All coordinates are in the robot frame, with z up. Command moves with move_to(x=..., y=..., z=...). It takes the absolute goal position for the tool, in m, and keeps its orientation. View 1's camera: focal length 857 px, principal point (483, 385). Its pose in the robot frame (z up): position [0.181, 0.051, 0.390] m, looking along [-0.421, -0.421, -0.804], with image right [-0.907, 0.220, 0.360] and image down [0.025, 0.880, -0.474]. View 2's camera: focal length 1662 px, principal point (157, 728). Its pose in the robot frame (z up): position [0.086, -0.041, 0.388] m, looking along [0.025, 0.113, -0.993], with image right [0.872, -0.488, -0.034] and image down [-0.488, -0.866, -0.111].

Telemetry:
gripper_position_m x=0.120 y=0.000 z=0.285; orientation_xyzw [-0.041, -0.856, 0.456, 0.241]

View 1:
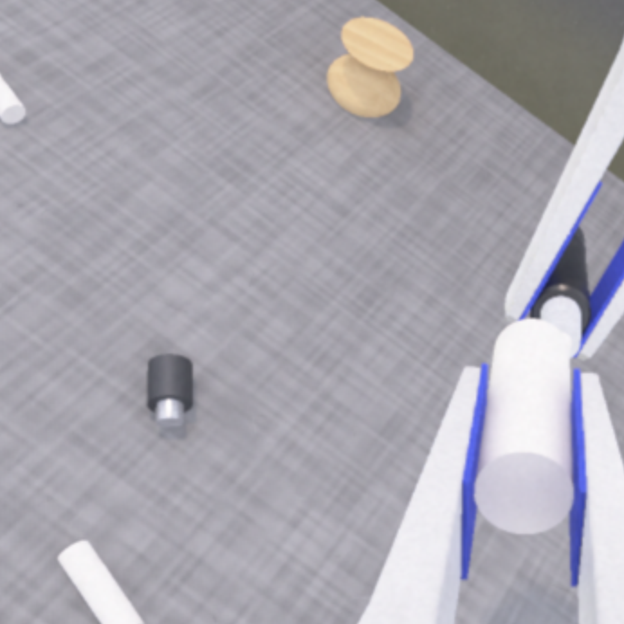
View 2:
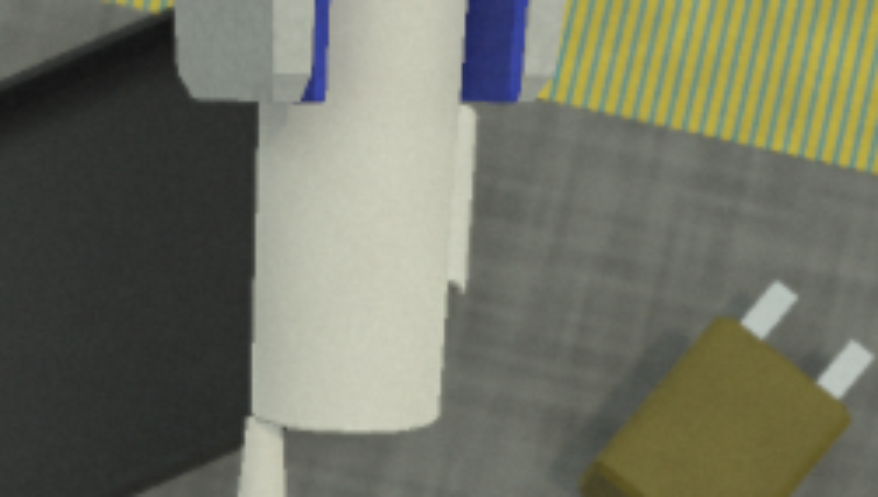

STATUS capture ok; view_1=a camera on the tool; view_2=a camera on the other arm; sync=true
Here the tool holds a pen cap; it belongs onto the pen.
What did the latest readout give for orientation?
[-0.041, -0.856, 0.456, 0.241]
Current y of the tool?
0.000 m
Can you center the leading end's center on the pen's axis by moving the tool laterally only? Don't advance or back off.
move_to(x=0.115, y=0.003, z=0.286)
